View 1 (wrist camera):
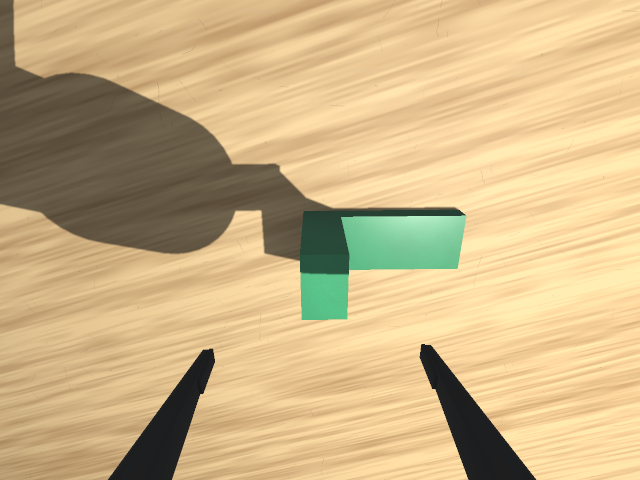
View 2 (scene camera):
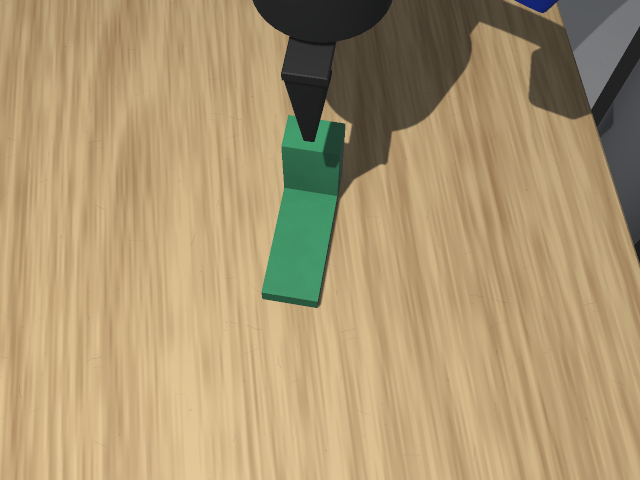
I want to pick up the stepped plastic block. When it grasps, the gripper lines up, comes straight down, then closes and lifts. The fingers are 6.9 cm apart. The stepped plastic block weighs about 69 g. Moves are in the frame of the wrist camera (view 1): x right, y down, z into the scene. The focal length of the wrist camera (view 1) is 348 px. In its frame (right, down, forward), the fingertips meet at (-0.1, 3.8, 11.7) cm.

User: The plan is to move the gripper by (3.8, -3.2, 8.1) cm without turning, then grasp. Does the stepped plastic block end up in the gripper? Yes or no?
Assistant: No

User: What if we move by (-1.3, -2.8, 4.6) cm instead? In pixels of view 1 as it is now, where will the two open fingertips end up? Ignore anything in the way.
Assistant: (216, 261) and (364, 258)

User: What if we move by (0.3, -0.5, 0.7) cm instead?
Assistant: (227, 333) and (422, 329)

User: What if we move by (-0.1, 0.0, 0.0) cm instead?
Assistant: (209, 354) and (415, 350)

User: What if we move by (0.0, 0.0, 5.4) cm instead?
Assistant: (247, 318) and (388, 315)
